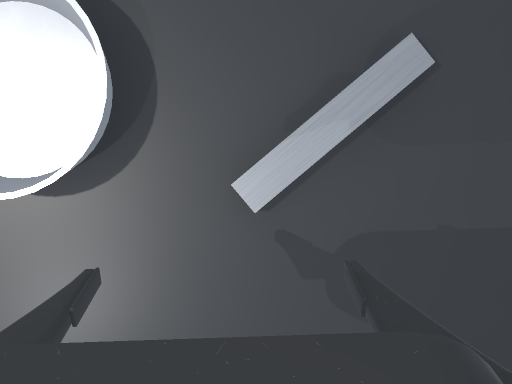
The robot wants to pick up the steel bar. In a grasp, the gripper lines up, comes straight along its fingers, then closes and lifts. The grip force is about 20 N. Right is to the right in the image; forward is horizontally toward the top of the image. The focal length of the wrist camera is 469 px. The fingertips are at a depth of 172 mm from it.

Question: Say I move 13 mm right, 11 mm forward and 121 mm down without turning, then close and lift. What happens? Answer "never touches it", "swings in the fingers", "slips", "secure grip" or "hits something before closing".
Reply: slips

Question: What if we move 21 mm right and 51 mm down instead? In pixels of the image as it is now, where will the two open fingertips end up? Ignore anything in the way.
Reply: (179, 249) and (366, 244)

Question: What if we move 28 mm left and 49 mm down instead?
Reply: (73, 250) and (263, 245)
